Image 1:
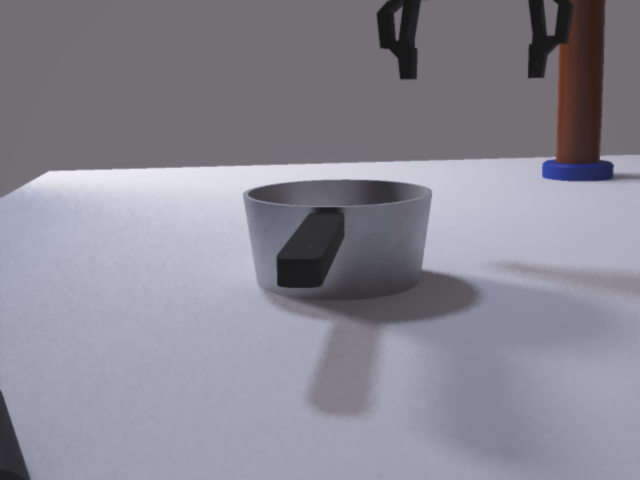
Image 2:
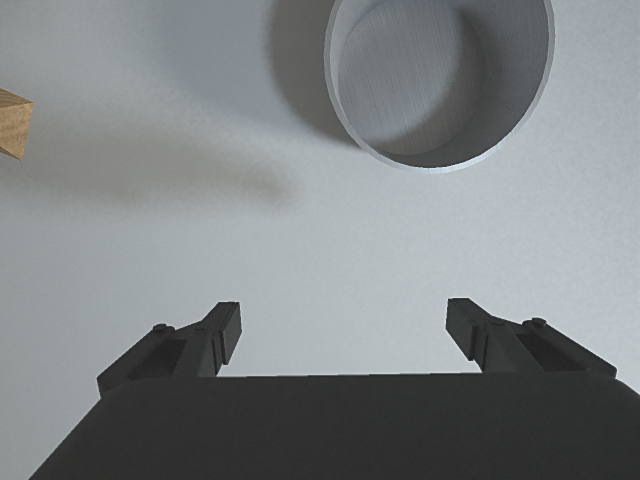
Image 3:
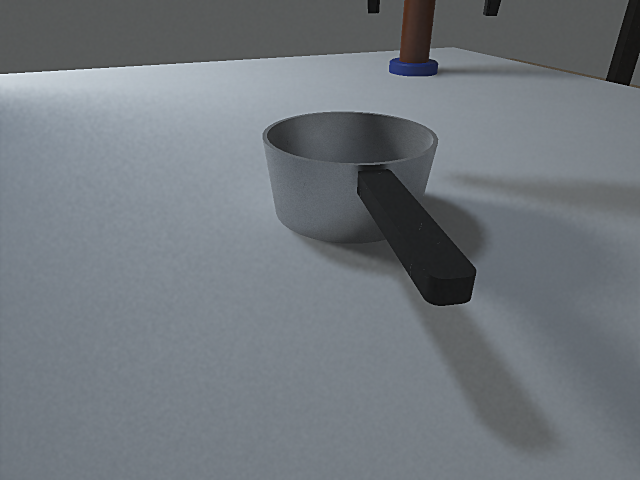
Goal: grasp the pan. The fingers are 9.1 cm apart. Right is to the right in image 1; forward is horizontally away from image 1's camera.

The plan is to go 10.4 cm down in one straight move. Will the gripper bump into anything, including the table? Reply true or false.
false
